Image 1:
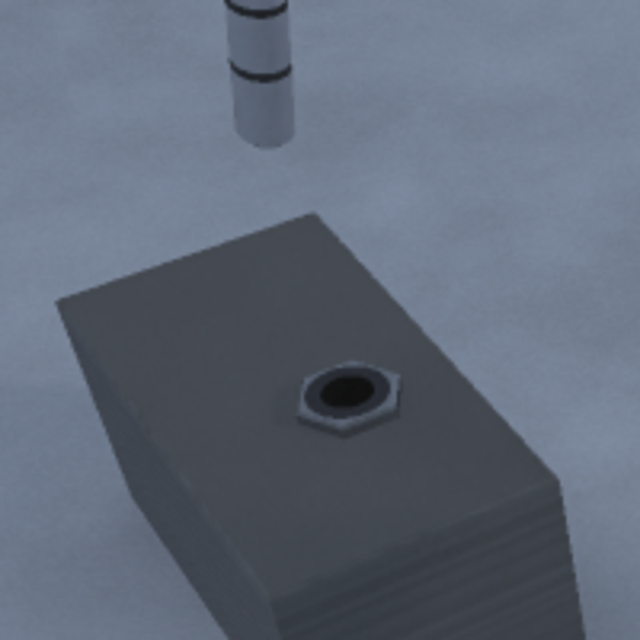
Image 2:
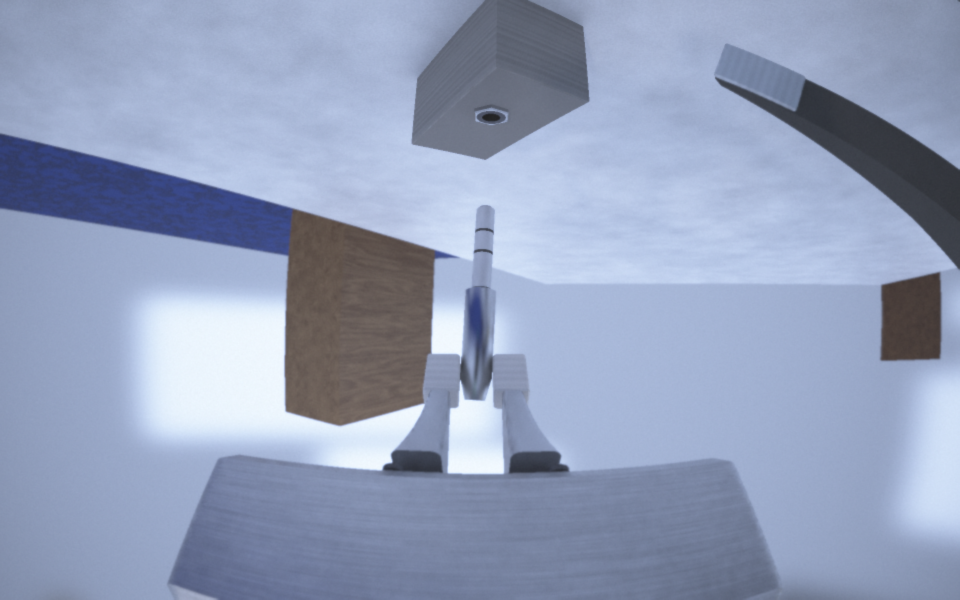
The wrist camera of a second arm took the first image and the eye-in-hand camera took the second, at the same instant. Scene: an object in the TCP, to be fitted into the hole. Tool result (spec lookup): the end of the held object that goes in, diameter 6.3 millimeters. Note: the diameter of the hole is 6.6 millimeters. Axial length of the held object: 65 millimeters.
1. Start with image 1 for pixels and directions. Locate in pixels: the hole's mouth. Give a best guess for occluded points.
[347, 392]

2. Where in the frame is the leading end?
[266, 136]

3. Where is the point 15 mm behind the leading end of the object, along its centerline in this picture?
[257, 14]

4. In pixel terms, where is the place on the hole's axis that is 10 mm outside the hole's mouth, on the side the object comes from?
[329, 324]

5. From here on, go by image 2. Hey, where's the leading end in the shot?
[485, 207]

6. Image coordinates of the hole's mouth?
[491, 117]

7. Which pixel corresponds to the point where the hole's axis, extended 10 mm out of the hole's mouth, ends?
[490, 142]

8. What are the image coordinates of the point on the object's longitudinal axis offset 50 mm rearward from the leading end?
[477, 353]

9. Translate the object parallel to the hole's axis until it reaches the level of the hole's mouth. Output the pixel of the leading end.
[488, 121]

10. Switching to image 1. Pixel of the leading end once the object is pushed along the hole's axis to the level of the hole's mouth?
[332, 380]

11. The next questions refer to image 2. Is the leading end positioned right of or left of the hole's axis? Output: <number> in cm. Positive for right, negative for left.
-0.11

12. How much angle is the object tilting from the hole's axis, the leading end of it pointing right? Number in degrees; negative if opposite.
2

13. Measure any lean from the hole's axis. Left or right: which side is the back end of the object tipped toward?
Left

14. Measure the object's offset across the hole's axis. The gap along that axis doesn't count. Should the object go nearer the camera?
Yes

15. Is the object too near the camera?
No

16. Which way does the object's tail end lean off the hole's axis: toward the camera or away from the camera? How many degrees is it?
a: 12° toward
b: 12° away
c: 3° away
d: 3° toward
a

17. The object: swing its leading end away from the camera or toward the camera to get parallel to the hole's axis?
Toward

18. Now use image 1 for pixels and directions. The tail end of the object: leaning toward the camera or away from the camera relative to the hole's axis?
Toward

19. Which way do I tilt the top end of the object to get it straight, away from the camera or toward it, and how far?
Away from the camera, 7 degrees
